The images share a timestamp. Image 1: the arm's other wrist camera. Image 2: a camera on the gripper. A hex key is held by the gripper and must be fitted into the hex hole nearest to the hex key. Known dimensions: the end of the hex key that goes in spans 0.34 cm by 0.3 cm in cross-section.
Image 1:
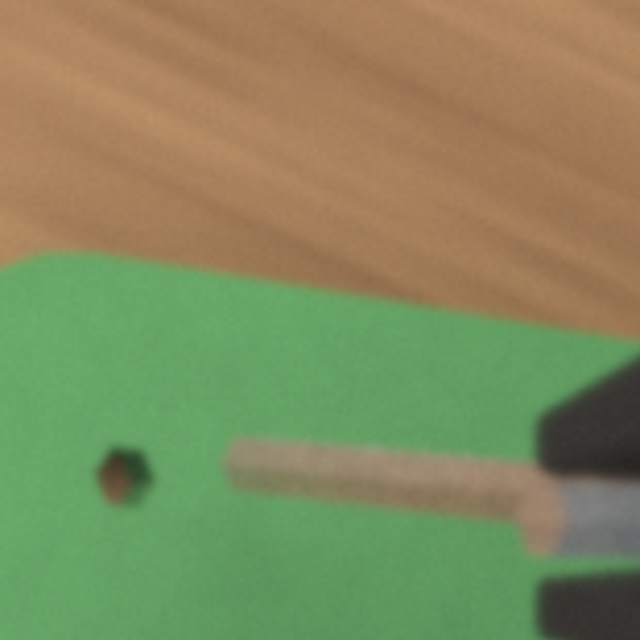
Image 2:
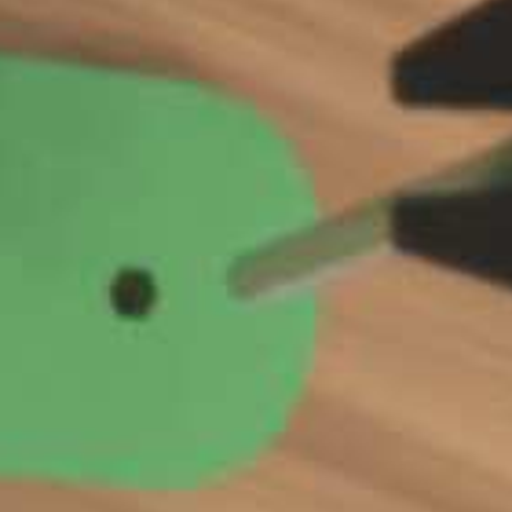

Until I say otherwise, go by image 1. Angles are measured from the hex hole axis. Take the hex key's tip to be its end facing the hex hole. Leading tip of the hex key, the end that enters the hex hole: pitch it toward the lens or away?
Away
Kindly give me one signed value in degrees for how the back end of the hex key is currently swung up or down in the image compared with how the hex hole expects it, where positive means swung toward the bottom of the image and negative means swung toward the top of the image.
+8.2°
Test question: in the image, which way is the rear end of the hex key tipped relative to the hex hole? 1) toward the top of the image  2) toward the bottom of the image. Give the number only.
2
